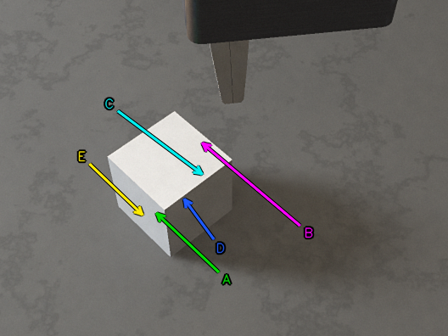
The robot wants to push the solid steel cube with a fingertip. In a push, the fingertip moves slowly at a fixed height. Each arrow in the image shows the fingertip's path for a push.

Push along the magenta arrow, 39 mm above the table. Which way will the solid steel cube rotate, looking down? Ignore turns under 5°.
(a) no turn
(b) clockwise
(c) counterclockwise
c
